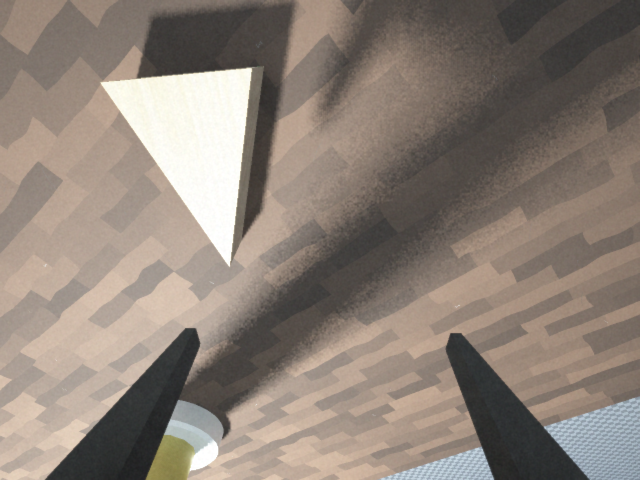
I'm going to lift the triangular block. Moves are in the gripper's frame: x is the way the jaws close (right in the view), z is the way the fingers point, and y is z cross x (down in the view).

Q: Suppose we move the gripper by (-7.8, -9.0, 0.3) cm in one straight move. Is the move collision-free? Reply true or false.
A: true

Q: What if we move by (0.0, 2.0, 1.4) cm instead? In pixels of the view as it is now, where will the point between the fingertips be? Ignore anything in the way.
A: (322, 344)

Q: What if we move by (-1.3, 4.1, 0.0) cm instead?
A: (292, 400)

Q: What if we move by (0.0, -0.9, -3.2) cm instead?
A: (321, 408)

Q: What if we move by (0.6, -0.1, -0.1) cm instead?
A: (339, 337)
